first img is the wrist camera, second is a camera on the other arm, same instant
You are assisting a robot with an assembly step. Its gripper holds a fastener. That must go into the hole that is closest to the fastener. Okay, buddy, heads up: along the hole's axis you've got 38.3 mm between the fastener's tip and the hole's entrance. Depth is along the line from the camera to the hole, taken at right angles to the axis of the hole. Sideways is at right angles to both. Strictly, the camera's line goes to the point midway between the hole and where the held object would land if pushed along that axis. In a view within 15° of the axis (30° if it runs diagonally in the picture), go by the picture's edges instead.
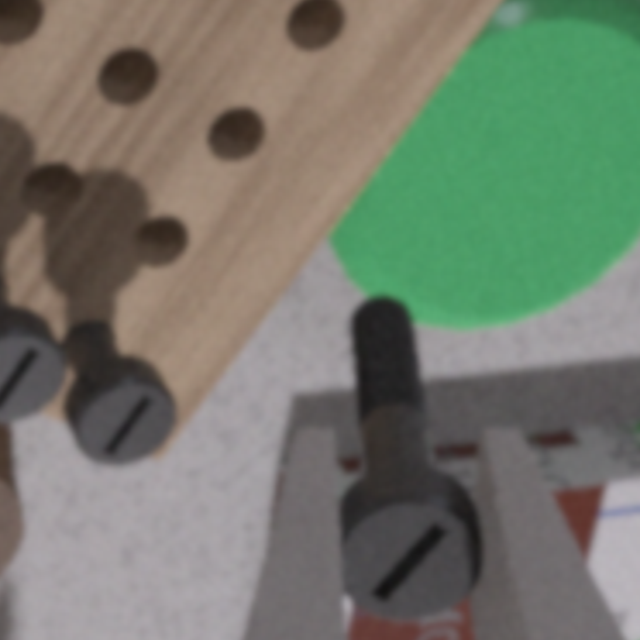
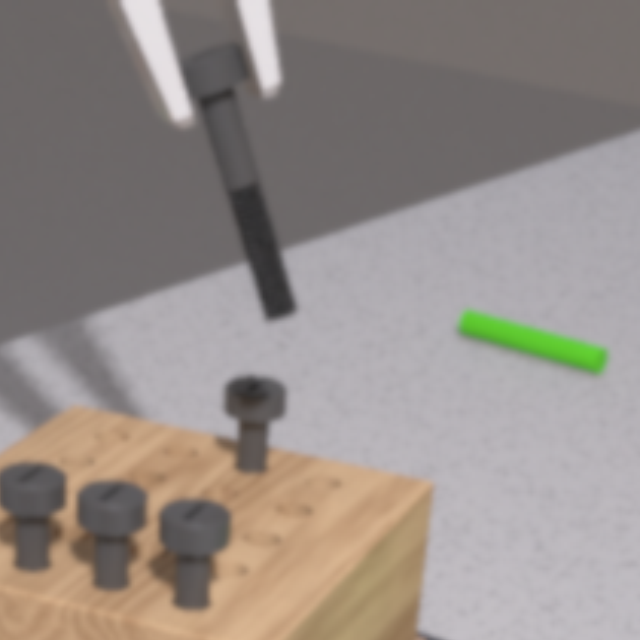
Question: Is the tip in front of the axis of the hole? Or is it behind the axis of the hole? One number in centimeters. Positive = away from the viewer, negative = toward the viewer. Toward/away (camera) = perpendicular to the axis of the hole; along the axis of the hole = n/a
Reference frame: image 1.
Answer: 0.00
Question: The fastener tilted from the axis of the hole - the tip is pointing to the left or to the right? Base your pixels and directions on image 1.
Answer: right
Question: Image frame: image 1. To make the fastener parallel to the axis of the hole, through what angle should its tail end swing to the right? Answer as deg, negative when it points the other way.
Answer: 12
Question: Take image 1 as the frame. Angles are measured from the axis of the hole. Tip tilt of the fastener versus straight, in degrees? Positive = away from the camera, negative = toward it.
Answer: +17°
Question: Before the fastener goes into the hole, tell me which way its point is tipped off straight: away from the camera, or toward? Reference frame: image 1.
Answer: Away
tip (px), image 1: (381, 322)
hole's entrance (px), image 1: (236, 134)
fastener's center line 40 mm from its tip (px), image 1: (408, 560)
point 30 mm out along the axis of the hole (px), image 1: (337, 282)
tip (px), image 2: (281, 314)
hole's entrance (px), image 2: (262, 538)
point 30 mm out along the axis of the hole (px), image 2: (272, 367)
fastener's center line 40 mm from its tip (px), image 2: (204, 56)
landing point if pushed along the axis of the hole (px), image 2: (267, 536)
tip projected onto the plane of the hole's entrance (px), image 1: (246, 127)
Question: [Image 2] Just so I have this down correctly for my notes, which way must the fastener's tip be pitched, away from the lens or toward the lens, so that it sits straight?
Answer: Away
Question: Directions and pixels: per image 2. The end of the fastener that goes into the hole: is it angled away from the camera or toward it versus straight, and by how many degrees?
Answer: Toward the camera, 3°
